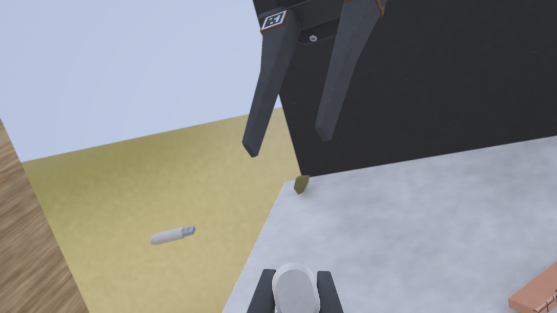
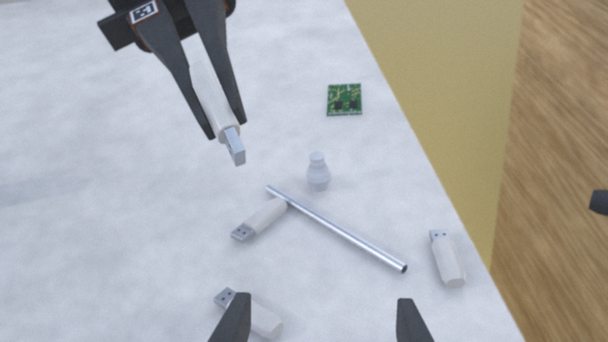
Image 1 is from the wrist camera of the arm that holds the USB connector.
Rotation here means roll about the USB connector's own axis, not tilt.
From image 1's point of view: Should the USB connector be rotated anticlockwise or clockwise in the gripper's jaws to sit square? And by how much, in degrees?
14 degrees clockwise
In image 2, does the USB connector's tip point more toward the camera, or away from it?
toward
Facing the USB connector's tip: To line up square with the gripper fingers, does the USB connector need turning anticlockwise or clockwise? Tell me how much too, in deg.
14 degrees anticlockwise
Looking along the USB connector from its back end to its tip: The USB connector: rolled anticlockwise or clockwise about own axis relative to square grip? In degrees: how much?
14 degrees anticlockwise
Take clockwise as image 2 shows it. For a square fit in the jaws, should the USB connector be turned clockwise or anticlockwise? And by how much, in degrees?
14 degrees anticlockwise
